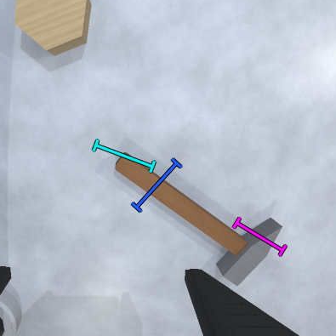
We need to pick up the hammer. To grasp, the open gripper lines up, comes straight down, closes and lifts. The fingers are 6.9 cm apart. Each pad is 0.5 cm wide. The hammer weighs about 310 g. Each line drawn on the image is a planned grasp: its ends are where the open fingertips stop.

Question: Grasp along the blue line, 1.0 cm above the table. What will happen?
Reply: It swings in the fingers, since they grip too far from its center of mass.
